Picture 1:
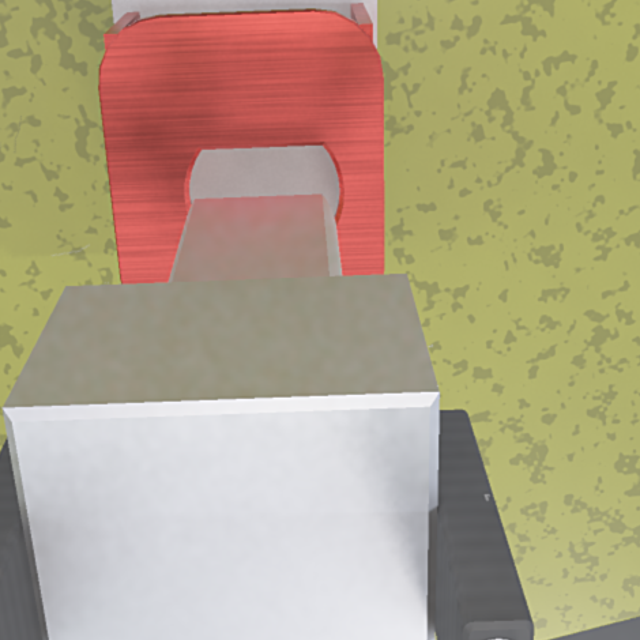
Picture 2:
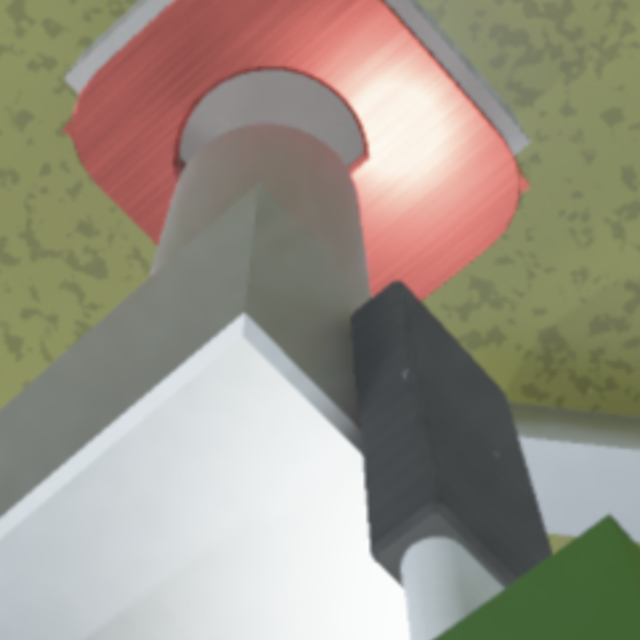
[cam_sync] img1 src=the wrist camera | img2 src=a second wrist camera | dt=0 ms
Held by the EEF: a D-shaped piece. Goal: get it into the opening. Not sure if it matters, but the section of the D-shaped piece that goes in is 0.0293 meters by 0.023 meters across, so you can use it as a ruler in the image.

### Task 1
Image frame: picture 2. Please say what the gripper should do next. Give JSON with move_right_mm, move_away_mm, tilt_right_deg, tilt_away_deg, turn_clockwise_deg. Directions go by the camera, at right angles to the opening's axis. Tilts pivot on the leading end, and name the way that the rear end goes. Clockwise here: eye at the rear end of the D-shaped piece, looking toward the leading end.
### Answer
{"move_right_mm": 0.1, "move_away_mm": 0.1, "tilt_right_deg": 0, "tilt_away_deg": 0, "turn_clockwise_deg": 0}
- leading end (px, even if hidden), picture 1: (261, 237)
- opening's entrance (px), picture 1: (264, 194)
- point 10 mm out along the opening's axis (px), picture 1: (263, 208)
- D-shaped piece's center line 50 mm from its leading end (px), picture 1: (252, 343)
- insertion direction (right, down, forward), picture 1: [-0.01, -0.42, 0.91]
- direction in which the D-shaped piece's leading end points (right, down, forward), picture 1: [-0.01, -0.42, 0.91]
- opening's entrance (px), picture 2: (271, 162)
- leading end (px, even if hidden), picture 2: (266, 213)
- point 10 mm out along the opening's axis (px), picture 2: (270, 179)
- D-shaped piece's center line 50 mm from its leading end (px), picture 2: (255, 345)
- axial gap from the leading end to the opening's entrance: 28.3 mm
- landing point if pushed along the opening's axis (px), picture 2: (270, 161)
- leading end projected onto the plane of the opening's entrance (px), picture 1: (264, 195)
